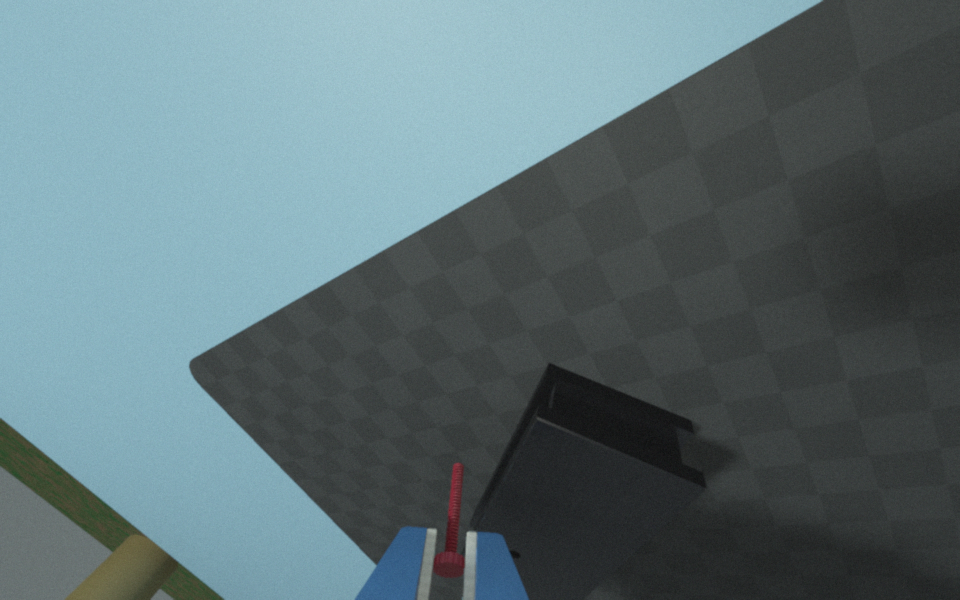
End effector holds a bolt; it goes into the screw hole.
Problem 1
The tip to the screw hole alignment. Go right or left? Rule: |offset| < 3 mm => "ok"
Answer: Right

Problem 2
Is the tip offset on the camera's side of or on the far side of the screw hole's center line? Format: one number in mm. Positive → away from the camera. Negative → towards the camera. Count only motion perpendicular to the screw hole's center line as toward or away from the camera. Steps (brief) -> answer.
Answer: Tip at (458, 466), screw hole at (514, 554)
Gap along the axis ≈ 2.2 mm
Pushed straight in, it lands at (461, 459)
Its miss has a component of 69.9 px towards the camera
Scale that way ≈ 1.86 px/mm
Offset = 69.9 / 1.86 = 37.6 mm
Answer: -37.6
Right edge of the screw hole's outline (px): (520, 556)
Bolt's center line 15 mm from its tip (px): (453, 521)
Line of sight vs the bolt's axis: 55 deg
